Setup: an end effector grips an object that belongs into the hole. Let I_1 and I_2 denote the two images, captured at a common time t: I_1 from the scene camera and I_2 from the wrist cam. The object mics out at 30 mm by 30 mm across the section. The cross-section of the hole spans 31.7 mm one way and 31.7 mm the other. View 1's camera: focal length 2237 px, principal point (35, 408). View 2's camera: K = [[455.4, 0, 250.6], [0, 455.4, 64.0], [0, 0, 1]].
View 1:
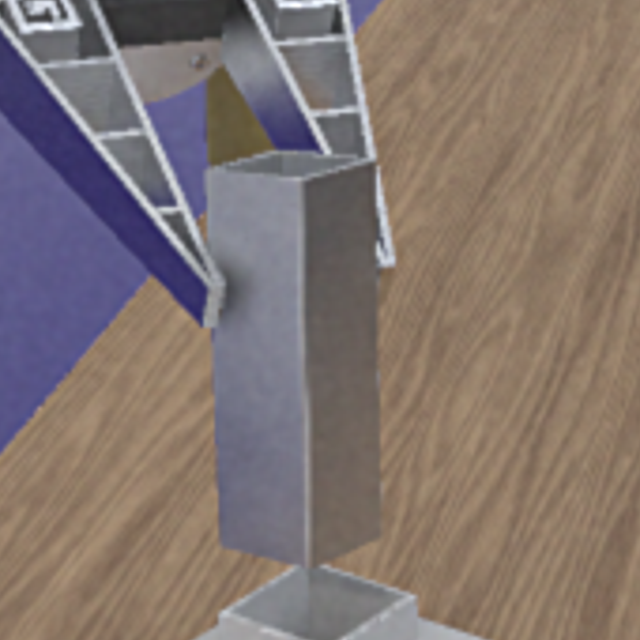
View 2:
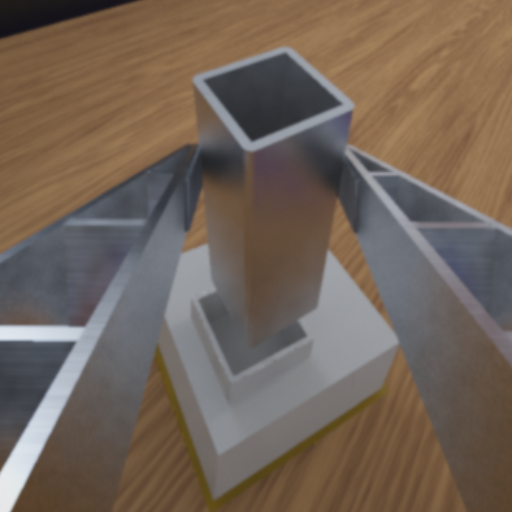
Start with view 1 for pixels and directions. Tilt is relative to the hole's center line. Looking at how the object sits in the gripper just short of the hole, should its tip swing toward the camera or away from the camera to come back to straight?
Its tip should swing 8° away from the camera.
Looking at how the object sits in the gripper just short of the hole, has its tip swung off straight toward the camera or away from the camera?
Its tip has swung 8° toward the camera.
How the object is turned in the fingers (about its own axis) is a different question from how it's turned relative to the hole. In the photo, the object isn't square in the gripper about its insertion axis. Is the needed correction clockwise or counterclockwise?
Clockwise
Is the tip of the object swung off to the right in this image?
No.
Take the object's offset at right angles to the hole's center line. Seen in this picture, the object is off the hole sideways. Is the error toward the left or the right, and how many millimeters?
Toward the left, 3.1 mm
